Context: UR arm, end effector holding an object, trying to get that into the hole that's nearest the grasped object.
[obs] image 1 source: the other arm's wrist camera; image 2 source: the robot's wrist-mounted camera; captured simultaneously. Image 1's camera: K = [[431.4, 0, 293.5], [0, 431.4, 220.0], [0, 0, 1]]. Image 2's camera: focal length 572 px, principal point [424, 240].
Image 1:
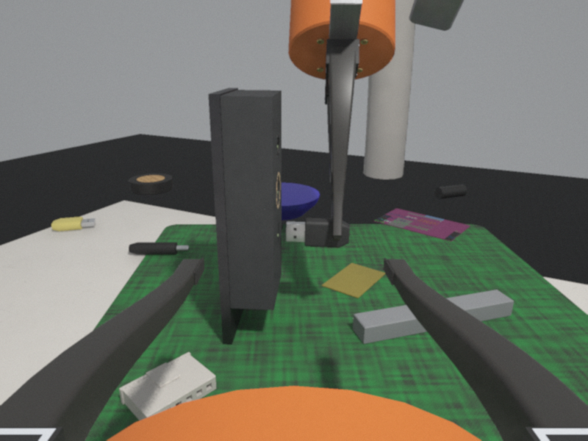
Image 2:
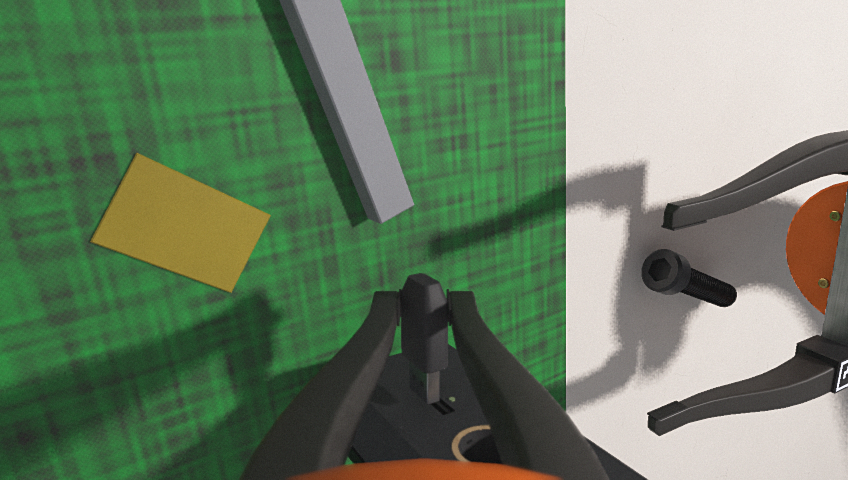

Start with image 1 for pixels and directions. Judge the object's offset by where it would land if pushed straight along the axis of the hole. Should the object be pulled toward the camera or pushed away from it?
pulled
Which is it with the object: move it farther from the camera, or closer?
Move it closer to the camera, 5.1 mm.
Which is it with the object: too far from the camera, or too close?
Too far from the camera, 5.1 mm.
